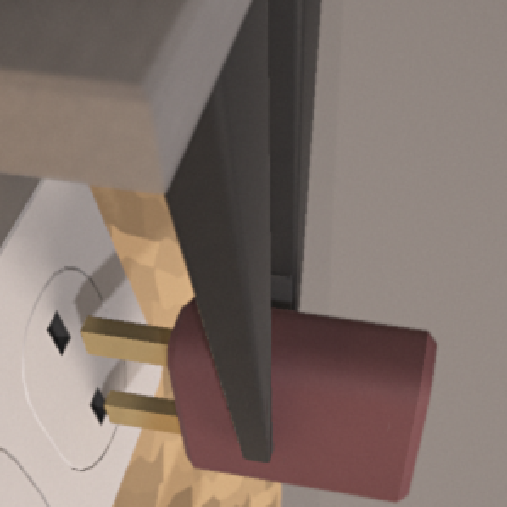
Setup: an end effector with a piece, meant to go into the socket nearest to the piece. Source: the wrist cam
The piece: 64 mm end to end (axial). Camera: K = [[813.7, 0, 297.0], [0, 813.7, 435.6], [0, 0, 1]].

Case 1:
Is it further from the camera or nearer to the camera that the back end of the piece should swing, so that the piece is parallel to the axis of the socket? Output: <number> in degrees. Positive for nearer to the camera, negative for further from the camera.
6.9
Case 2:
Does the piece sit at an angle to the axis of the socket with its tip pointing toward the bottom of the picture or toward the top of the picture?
Up
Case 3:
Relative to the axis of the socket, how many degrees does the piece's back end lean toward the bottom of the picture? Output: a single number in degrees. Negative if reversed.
5.1
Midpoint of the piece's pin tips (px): (97, 372)
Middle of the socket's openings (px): (80, 372)
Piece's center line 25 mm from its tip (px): (221, 392)
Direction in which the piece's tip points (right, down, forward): [-0.98, -0.16, 0.11]
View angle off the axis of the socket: 61.2 degrees
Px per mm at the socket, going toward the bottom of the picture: 5.1
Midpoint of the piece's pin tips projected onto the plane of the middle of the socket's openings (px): (80, 371)
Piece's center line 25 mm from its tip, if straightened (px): (218, 380)
